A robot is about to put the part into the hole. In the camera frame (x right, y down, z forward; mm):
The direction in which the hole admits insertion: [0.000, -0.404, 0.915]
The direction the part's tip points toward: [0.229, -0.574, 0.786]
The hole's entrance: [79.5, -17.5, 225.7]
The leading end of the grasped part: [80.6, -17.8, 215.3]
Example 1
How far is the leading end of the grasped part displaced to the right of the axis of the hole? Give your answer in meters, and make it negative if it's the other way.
0.001
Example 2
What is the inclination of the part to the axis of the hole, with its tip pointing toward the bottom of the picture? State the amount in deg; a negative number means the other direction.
-12
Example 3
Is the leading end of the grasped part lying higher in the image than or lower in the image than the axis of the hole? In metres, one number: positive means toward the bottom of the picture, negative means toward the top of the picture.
-0.004
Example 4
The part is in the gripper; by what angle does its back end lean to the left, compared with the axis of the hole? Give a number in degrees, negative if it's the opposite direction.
13
